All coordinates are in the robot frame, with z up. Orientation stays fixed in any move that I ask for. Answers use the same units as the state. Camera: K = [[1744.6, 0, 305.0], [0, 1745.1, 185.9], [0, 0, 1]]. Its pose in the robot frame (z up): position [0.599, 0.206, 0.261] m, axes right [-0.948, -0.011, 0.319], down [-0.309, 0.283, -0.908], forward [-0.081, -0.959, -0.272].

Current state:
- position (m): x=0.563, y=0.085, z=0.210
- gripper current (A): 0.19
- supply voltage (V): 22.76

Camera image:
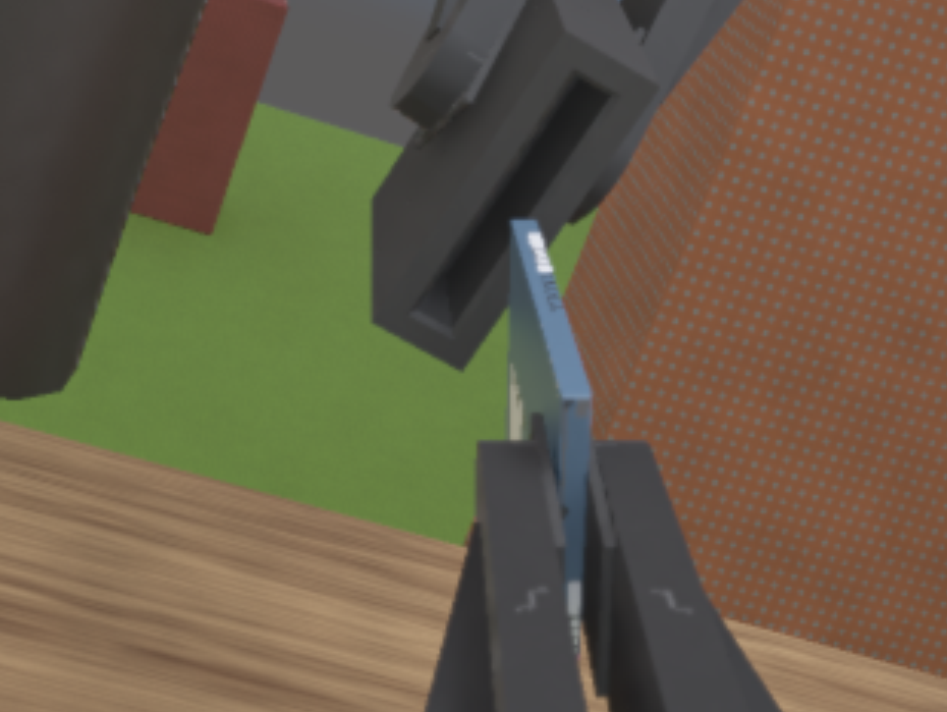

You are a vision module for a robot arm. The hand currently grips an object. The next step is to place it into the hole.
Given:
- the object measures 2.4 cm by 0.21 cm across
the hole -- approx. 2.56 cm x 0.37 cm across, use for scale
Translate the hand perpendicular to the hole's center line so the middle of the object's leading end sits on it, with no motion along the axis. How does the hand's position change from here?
x=0.005, y=0.001, z=0.011
